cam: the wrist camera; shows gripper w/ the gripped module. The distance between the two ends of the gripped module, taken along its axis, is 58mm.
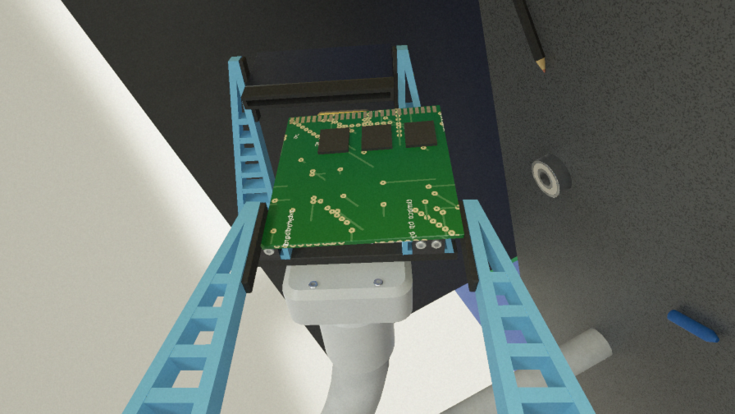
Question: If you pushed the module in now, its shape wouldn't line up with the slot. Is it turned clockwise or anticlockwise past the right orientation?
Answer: It's turned anticlockwise past it.
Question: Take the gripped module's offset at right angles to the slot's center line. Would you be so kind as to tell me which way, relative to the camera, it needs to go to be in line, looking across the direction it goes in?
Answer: Away from the camera
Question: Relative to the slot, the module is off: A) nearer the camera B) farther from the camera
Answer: A
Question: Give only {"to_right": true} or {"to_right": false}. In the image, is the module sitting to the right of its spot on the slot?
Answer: {"to_right": true}
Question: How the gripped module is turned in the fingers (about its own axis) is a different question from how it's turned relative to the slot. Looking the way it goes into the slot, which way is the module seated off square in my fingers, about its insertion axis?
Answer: Counterclockwise
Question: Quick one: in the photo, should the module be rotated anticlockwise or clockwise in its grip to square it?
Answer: It should be rotated clockwise in its grip.
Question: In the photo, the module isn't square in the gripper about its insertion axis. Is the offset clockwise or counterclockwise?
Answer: Counterclockwise
